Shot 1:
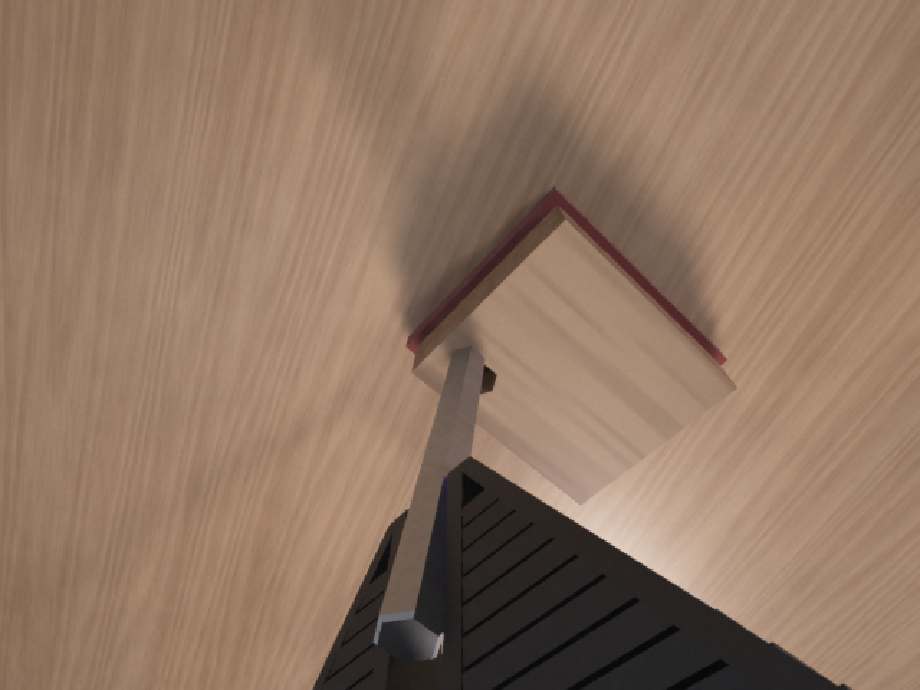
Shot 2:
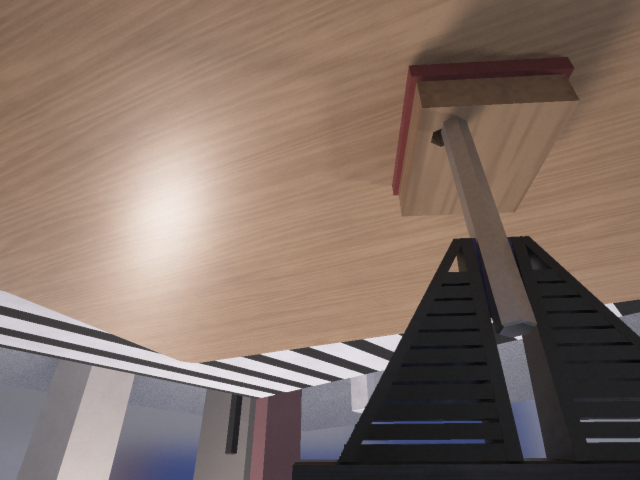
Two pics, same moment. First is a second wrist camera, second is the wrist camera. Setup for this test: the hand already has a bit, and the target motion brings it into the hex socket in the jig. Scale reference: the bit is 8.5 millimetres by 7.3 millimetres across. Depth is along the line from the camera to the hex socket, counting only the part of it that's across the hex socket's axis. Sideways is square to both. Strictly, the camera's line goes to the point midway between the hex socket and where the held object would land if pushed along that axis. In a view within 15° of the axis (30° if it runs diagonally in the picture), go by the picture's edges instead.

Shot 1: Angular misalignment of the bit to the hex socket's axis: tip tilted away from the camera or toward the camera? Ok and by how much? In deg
Away, 3°

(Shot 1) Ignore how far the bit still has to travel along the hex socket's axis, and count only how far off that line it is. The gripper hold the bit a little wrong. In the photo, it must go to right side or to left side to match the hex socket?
Right side

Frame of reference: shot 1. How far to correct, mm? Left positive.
-2.5 mm

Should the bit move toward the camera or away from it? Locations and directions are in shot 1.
away

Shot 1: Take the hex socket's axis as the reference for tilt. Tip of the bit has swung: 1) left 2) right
2

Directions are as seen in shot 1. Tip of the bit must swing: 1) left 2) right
1

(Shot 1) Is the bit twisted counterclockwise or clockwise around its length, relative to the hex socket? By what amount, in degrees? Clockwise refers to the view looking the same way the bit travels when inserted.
0°
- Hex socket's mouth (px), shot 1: (477, 379)
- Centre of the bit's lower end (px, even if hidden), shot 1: (467, 361)
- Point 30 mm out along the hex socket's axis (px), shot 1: (477, 460)
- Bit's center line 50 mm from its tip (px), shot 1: (436, 506)
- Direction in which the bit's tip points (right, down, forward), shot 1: [0.10, -0.40, 0.91]
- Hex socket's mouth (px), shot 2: (443, 136)
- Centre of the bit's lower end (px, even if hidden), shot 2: (453, 125)
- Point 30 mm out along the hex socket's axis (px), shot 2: (460, 206)
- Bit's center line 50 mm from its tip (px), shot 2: (490, 247)
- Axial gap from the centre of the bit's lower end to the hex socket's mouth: 0.5 mm
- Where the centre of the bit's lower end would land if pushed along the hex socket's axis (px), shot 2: (452, 124)
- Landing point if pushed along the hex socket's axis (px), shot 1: (467, 360)

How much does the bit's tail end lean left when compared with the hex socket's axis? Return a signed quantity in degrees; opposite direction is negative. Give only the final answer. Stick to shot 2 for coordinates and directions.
-1

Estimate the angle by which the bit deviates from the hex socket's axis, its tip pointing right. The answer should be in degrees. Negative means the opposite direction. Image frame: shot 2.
-1
